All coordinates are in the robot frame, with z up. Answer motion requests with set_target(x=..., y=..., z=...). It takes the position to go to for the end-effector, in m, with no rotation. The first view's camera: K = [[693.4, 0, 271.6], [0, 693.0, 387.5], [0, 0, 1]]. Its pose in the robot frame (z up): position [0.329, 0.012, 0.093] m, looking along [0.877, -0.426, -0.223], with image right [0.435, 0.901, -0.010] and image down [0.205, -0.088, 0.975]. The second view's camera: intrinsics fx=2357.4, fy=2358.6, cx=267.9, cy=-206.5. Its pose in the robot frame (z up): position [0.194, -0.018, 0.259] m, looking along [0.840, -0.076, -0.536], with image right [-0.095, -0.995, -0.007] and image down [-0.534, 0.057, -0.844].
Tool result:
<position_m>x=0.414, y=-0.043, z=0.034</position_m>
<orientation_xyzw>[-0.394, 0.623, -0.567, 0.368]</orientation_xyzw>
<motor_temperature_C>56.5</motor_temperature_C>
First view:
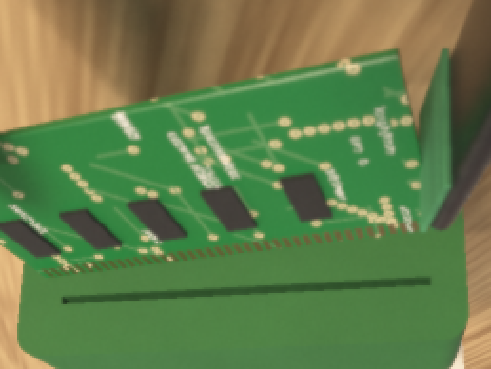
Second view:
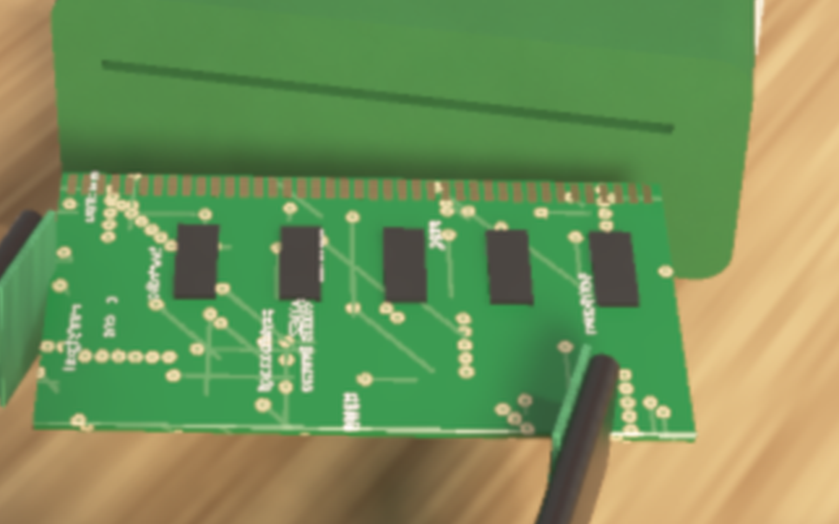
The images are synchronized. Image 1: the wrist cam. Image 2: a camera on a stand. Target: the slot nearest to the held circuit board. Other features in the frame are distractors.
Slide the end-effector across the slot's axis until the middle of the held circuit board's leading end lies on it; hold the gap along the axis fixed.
set_target(x=0.414, y=-0.044, z=0.036)
